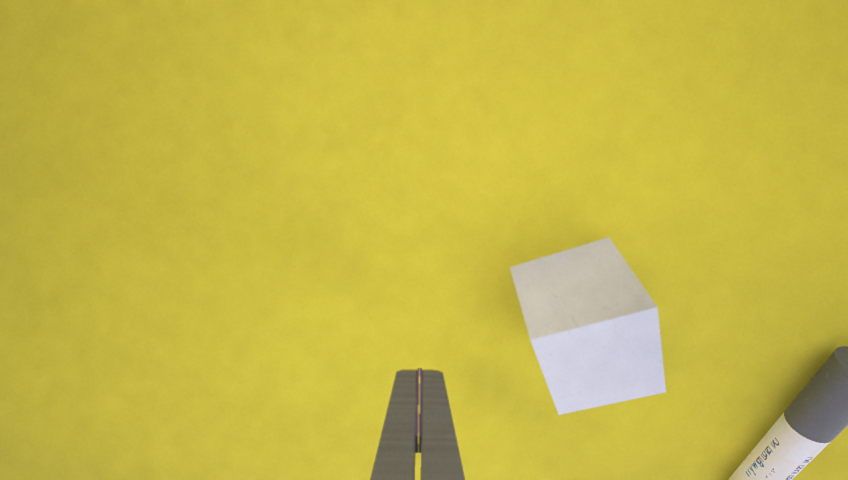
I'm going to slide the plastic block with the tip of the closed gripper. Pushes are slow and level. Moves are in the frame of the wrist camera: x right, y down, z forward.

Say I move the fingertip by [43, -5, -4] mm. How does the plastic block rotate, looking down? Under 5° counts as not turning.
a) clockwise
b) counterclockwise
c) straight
b

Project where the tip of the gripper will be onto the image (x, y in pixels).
[559, 365]

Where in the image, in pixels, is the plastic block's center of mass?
[583, 326]

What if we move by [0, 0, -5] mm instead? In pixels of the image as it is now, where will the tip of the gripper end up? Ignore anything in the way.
[419, 382]

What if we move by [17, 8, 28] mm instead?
[463, 371]

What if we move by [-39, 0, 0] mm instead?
[296, 376]

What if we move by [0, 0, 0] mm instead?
[419, 376]

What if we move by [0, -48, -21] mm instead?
[418, 224]

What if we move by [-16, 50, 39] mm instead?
[381, 462]
